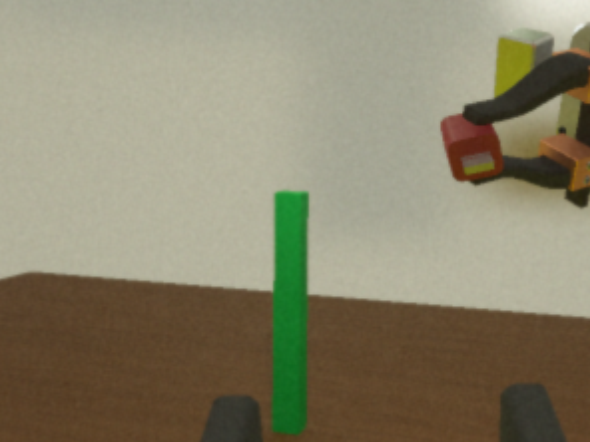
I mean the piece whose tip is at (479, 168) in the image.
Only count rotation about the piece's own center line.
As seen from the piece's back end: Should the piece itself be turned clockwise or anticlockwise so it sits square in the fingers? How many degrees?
anticlockwise, 14°
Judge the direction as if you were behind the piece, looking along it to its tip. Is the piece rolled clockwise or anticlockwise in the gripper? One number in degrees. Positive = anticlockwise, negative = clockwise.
-14
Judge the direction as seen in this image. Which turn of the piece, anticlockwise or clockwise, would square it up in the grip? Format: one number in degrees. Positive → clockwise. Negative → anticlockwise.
+14
